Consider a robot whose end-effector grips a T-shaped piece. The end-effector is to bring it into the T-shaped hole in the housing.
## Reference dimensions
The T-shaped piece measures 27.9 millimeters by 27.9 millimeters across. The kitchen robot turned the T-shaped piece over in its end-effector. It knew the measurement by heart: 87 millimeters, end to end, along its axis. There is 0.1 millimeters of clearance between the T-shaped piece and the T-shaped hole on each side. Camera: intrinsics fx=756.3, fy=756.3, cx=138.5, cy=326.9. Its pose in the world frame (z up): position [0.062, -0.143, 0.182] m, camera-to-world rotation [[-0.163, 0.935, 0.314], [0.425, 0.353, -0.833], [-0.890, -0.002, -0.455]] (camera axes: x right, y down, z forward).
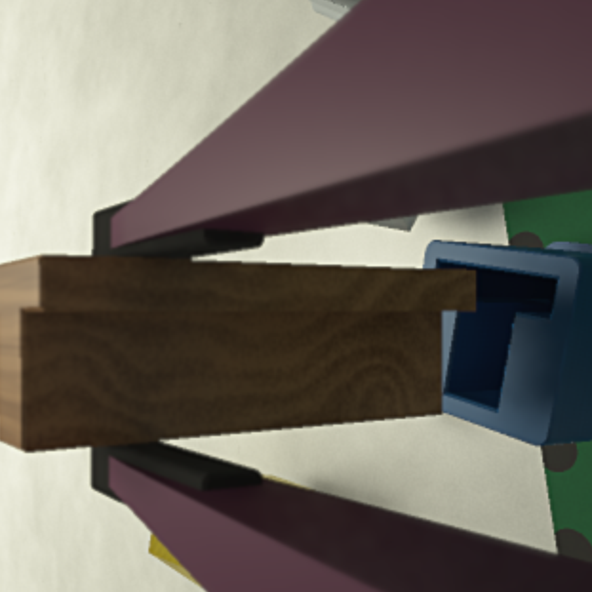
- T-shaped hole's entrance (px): (481, 336)
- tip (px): (418, 343)
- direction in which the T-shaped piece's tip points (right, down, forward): [0.88, -0.01, 0.47]
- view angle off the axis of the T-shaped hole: 39°
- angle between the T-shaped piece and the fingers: 89°
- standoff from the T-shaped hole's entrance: 14.6 mm
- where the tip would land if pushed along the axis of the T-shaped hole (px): (468, 342)
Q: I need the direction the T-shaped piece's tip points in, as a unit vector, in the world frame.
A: [-0.01, -0.02, -1.00]
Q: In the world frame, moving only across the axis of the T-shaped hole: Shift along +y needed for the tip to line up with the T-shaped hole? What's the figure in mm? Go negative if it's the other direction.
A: 2.4
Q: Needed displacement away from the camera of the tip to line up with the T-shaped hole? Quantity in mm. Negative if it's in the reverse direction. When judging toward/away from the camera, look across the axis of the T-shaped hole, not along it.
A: -3.1
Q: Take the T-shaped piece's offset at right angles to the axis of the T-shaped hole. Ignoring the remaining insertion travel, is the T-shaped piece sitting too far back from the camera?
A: Yes.
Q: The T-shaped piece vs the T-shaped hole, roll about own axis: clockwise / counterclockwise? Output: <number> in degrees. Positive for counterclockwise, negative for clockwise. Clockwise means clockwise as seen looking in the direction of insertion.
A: 11
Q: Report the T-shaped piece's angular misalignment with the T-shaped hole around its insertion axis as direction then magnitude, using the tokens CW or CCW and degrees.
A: CCW 11
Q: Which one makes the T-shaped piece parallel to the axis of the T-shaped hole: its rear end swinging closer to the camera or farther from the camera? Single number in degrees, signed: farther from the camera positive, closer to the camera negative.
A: 1
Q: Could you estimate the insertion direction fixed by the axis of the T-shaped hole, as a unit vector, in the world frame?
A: [0.00, 0.00, -1.00]
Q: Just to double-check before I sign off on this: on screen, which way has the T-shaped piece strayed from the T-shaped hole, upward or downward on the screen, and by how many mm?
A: Downward, 1.3 mm
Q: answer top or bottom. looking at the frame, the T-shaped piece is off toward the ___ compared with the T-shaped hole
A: bottom
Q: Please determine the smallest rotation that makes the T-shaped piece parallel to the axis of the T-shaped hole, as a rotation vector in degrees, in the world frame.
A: [1, 0, 0]
